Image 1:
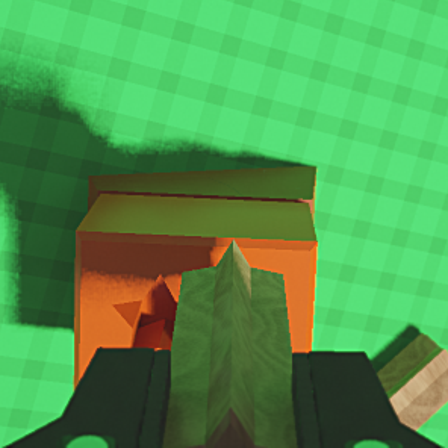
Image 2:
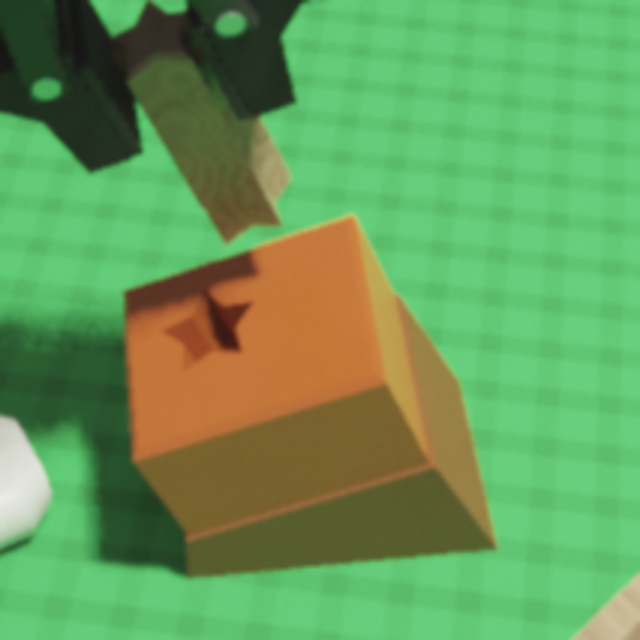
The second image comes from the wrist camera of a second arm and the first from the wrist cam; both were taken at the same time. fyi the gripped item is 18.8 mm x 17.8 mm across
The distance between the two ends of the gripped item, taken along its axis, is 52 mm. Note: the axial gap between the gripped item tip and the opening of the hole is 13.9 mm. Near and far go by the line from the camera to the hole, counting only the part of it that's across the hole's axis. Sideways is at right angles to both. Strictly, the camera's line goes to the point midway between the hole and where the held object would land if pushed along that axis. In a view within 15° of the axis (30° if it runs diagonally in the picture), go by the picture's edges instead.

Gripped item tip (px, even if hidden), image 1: (232, 286)
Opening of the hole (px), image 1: (159, 322)
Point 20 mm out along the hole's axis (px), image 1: (146, 368)
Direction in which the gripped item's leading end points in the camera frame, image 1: [0.00, -0.23, 0.97]
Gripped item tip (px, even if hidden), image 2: (249, 207)
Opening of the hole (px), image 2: (209, 328)
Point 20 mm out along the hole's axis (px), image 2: (169, 266)
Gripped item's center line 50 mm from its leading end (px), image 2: (156, 41)
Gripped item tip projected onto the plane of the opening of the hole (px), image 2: (274, 251)
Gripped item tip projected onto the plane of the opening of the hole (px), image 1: (234, 260)
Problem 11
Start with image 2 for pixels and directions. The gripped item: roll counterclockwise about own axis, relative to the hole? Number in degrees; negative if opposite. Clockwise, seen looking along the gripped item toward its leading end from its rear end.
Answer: 1.3
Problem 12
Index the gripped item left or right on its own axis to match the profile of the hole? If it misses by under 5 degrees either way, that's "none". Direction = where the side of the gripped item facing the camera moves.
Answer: none
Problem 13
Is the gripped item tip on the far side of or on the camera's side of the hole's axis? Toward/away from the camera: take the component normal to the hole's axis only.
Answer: Far side
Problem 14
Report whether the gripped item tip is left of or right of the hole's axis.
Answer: Right
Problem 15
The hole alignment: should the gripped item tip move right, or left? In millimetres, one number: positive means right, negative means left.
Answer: -18.6
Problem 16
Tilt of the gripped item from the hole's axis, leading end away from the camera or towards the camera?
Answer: Away
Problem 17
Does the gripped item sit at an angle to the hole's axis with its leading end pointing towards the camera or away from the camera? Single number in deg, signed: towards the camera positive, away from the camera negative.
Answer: -5.5
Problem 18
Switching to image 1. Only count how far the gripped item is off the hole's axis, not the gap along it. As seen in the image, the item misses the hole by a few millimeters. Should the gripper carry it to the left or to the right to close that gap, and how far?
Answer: To the left, 13.0 mm
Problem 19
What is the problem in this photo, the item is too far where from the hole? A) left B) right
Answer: B
